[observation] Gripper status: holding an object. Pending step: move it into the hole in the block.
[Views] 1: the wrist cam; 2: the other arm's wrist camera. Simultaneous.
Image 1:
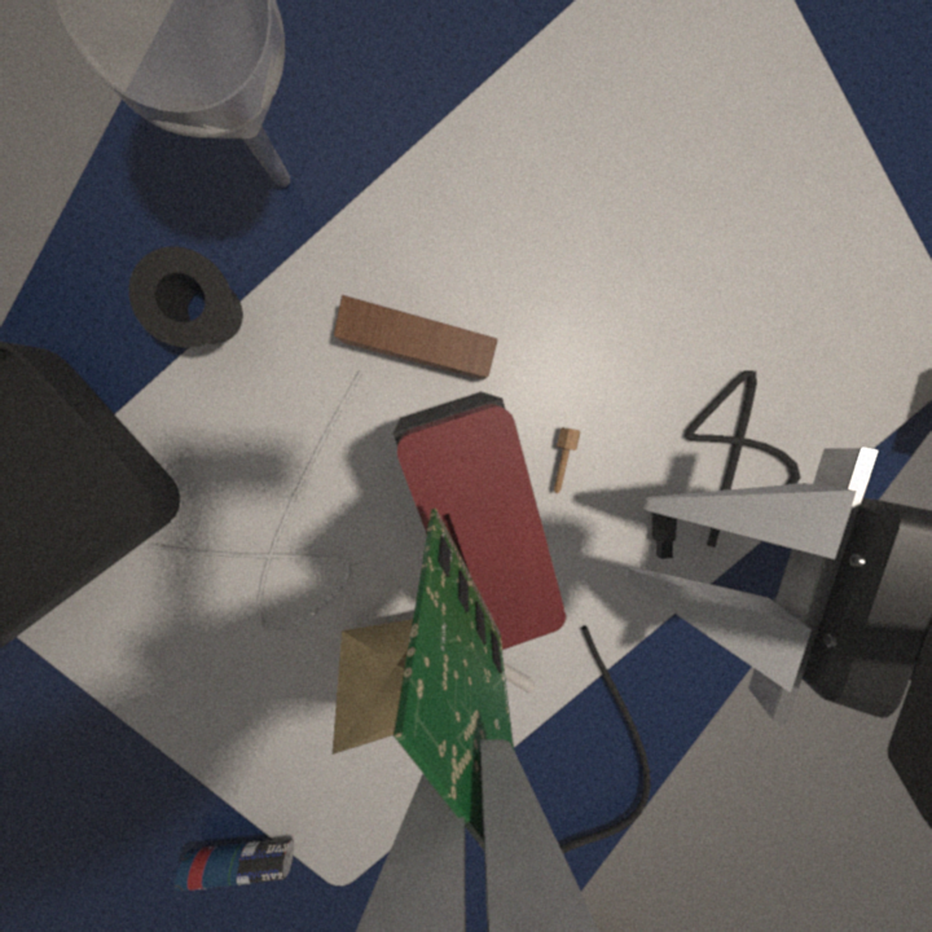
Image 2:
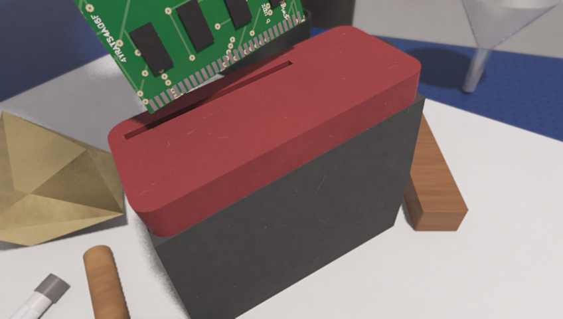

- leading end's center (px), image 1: (468, 576)
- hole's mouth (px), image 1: (469, 583)
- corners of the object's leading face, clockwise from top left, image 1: (432, 511), (436, 509), (499, 631), (495, 632)
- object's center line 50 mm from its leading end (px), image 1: (471, 723)
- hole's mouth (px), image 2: (213, 97)
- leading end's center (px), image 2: (232, 63)
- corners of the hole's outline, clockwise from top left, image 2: (123, 134), (288, 60), (293, 63), (125, 140)
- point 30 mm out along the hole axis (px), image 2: (182, 8)
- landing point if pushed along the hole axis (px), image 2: (239, 87)
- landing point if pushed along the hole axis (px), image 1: (465, 562)
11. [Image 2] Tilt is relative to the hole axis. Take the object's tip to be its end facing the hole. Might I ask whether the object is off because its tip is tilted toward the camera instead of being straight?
Yes
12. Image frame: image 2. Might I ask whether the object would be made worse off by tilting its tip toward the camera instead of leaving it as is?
Yes
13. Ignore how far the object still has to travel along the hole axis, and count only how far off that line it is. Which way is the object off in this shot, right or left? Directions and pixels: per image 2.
It's off to the right.
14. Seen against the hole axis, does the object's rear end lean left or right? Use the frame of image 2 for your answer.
left
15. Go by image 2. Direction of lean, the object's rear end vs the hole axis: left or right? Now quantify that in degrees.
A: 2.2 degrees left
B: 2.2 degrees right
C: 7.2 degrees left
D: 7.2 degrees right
C
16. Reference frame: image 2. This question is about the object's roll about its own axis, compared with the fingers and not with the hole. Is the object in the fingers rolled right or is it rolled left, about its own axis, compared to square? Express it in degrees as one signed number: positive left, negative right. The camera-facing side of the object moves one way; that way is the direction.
-21.6
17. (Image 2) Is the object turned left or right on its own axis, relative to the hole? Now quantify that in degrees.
right, 6.3 degrees
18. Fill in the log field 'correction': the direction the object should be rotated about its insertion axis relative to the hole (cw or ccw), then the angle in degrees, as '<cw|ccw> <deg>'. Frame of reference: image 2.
cw 6.3
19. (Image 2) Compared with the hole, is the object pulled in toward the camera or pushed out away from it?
Pushed out
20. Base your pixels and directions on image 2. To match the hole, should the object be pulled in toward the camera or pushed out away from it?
Pulled in
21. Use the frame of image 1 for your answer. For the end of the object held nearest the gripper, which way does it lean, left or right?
left
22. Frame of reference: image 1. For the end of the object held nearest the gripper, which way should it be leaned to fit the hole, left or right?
right
